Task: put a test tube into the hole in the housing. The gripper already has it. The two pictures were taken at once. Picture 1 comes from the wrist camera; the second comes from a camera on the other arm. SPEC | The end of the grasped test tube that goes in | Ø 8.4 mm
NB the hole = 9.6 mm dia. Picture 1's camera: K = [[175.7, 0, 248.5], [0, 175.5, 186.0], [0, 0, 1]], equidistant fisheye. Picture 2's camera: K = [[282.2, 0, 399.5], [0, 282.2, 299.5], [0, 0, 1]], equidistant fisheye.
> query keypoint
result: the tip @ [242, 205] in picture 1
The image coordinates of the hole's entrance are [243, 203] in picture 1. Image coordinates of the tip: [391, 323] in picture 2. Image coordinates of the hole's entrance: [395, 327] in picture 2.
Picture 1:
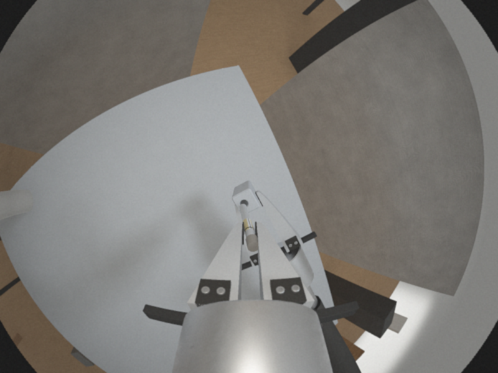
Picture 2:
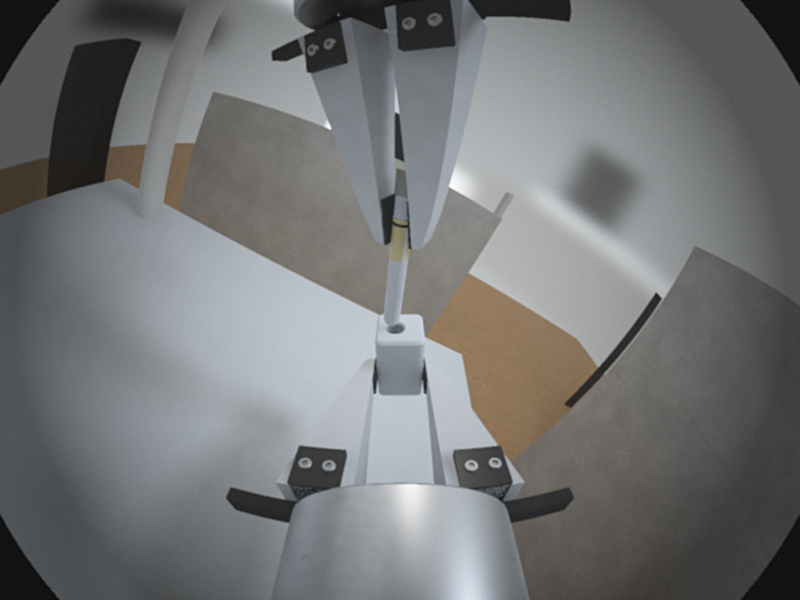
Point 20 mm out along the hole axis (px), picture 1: [243, 210]
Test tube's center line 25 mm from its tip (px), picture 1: [245, 215]
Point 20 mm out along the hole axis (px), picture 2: [394, 294]
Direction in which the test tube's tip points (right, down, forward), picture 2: [-0.11, 0.81, 0.57]
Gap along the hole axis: 2.7 mm
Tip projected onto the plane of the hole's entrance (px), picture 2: [391, 328]
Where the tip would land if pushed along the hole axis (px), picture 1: [242, 205]
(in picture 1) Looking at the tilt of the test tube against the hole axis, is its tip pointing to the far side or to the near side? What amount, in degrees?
1° to the near side
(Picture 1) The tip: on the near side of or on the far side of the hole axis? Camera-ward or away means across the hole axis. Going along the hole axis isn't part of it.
Far side
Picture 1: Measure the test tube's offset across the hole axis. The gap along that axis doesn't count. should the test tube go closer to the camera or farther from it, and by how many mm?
closer to the camera, 1.6 mm
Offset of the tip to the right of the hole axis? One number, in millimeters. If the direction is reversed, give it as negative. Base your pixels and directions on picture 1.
-1.5
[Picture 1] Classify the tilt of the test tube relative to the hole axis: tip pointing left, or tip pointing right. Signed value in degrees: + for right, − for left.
-8
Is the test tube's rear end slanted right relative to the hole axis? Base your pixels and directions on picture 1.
Yes
